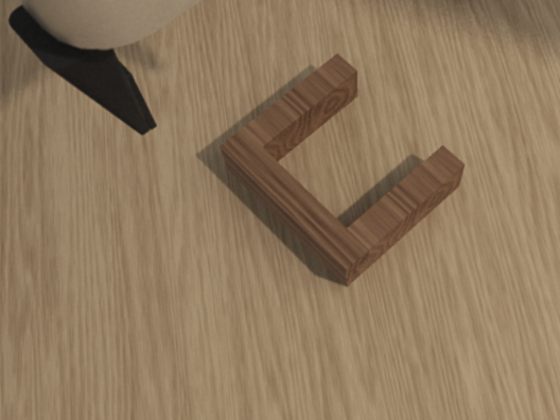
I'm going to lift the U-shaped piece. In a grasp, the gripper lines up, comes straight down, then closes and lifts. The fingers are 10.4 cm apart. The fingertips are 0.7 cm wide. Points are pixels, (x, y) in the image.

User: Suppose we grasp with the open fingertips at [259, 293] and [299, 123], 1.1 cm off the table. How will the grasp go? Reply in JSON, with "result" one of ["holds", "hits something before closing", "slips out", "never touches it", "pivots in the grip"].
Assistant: {"result": "hits something before closing"}
